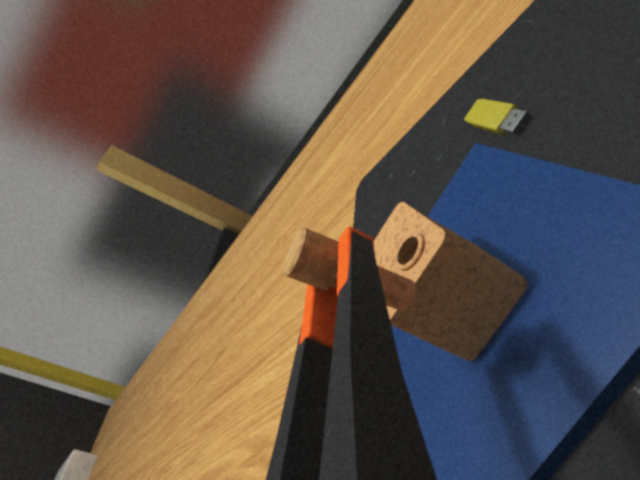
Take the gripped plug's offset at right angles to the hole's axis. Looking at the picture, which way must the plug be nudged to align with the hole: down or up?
Up
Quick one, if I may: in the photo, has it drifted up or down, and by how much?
Down, 15.1 mm
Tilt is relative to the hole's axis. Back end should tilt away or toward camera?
toward
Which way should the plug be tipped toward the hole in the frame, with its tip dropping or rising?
dropping
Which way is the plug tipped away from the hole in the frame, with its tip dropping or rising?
rising
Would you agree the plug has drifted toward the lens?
Yes
